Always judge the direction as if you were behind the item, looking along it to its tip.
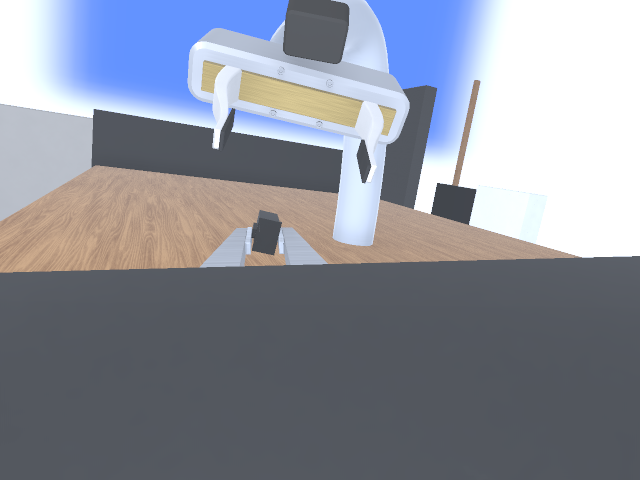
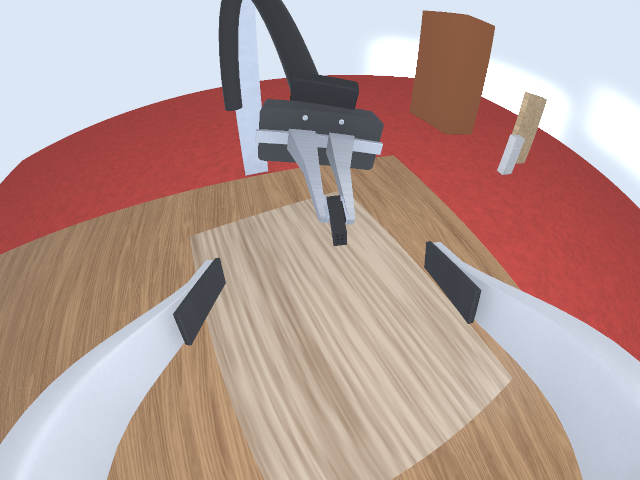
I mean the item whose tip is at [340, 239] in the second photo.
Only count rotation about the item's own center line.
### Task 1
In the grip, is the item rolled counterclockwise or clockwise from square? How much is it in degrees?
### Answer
Clockwise, 14°
